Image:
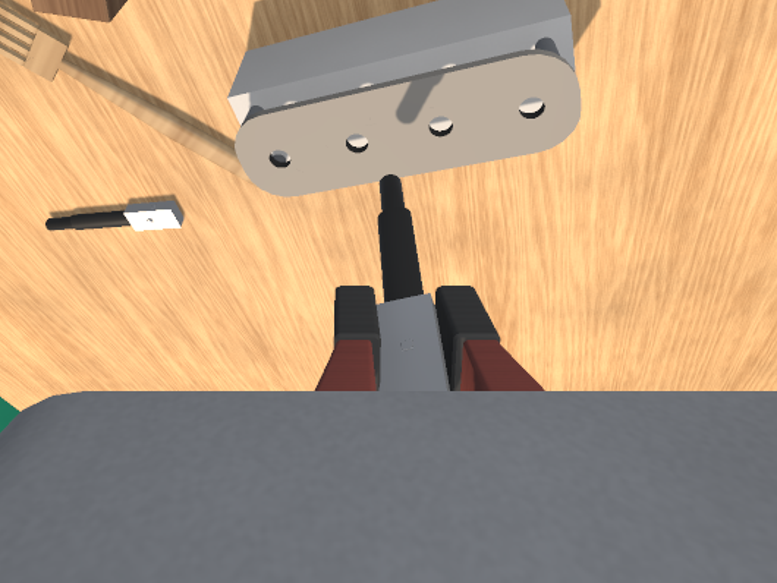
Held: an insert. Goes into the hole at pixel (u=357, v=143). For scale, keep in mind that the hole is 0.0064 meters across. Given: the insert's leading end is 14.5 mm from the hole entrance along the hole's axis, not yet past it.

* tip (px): (390, 182)
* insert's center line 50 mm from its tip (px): (409, 342)
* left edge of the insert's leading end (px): (379, 182)
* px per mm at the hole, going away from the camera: 3.0
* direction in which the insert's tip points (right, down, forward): [0.00, -0.59, 0.81]
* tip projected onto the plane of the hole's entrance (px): (392, 151)
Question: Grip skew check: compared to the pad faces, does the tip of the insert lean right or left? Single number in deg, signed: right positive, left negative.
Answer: 0
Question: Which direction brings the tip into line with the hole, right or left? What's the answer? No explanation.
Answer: left
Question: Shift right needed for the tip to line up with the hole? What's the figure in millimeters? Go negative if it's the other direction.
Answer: -10
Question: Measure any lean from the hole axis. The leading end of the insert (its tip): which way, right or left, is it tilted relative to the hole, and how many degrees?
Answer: Left, 7°
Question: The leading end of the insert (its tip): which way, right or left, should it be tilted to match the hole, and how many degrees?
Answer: Right, 7°
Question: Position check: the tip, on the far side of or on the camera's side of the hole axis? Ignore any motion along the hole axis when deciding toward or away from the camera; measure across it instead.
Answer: far side
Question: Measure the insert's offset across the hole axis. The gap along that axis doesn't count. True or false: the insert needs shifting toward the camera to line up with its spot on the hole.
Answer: True
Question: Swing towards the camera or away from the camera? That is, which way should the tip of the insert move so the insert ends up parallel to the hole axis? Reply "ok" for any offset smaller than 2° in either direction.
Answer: ok
